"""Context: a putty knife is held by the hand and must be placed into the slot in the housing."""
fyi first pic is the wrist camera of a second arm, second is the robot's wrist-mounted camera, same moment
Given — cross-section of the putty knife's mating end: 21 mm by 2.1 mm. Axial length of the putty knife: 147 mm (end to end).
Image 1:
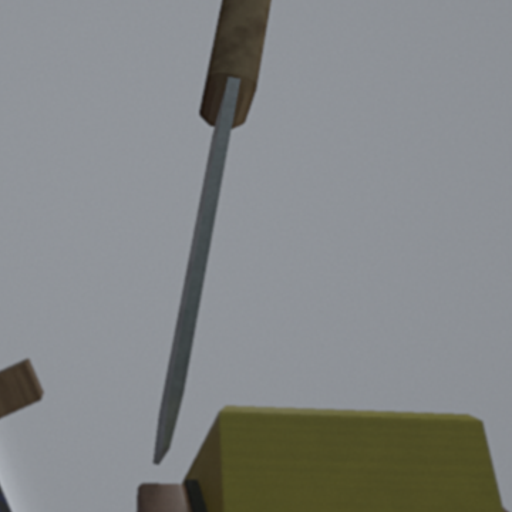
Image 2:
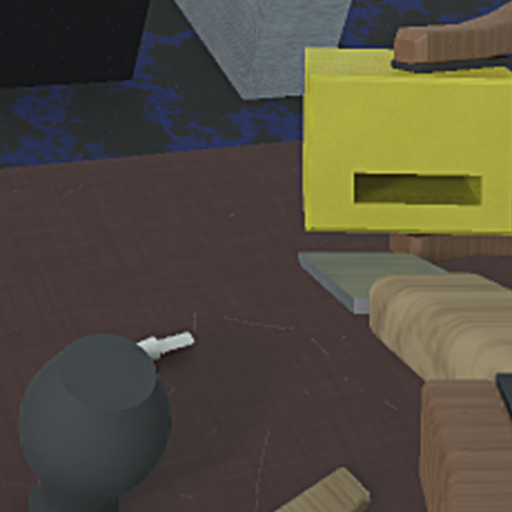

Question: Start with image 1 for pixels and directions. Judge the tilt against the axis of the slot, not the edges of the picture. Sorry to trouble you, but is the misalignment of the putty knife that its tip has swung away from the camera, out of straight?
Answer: Yes
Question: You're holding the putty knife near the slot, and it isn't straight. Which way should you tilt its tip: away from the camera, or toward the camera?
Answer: toward
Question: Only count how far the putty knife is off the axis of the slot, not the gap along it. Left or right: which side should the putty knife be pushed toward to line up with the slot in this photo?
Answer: right
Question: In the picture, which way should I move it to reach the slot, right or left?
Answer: right
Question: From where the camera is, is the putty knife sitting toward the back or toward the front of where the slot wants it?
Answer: back
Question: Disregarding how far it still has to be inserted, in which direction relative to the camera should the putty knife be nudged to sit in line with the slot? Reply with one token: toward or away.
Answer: toward
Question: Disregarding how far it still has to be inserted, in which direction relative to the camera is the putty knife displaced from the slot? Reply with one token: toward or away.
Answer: away
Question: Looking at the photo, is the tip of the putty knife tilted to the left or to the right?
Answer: To the left.
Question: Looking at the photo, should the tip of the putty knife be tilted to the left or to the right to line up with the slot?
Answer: To the right.
